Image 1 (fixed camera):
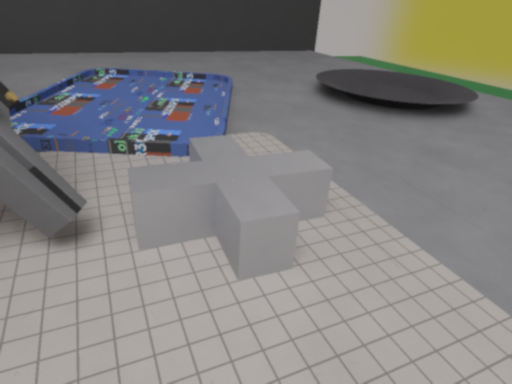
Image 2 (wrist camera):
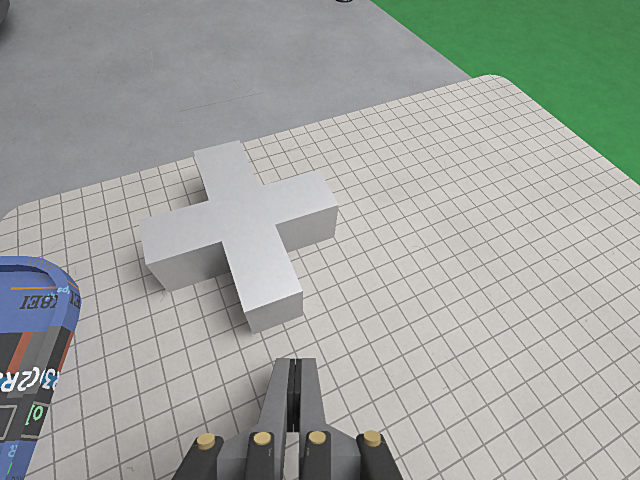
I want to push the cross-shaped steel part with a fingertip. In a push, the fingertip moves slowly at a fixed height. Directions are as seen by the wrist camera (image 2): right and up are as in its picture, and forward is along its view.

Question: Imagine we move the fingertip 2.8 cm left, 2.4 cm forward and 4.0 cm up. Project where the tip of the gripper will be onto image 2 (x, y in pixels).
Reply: (243, 277)

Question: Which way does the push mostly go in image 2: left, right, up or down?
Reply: up

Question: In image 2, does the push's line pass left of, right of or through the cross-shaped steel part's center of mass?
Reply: Left of it

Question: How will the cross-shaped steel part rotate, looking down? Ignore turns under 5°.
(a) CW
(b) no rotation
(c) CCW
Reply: a
